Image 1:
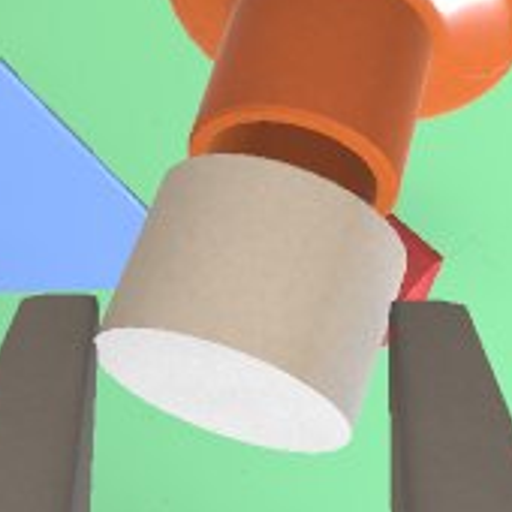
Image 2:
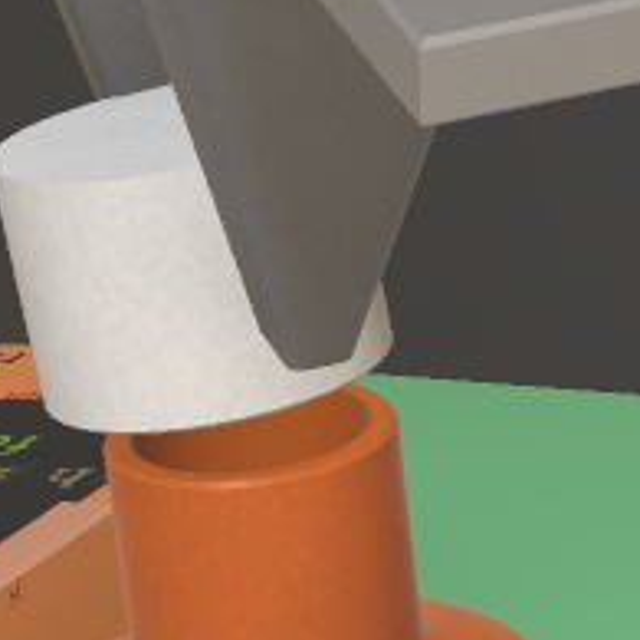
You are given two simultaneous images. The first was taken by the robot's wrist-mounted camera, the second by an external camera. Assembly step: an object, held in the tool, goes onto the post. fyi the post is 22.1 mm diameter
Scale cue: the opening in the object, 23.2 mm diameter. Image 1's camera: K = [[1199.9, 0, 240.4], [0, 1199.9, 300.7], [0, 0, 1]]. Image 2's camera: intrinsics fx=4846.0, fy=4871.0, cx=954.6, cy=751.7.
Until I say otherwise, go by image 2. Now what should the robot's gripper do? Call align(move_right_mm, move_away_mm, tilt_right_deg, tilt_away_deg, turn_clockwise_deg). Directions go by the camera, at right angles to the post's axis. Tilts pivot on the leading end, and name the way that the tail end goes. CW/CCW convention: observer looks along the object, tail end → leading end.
align(1.7, 1.0, 4, -3, 0)
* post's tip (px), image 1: x=290, y=176
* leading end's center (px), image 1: x=283, y=227
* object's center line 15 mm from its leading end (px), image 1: x=233, y=357
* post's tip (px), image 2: x=250, y=427
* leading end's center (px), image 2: x=220, y=373
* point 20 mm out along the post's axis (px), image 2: x=217, y=172
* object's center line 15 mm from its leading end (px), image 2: x=178, y=179
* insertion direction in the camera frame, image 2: [0.06, 0.90, 0.43]
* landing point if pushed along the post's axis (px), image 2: x=228, y=434
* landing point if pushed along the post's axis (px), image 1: x=294, y=187
